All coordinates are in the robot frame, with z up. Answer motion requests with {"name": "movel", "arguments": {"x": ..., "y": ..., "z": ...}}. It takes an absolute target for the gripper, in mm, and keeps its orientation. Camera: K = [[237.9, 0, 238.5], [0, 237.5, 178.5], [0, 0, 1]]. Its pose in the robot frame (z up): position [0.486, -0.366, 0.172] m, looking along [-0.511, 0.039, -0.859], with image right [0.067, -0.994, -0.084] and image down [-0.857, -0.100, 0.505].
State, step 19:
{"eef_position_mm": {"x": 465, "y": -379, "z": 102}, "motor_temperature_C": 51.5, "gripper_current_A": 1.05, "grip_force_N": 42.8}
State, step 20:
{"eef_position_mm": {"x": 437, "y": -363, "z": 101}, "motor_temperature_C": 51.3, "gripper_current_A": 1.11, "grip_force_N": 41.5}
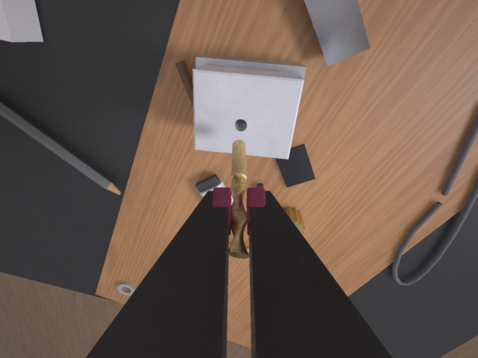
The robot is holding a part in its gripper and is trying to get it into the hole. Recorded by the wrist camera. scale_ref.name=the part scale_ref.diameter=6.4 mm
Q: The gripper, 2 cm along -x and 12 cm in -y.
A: {"name": "movel", "arguments": {"x": 417, "y": -483, "z": 101}}
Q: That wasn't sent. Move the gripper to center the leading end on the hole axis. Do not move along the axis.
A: {"name": "movel", "arguments": {"x": 442, "y": -362, "z": 101}}
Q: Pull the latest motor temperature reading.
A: 51.3 C
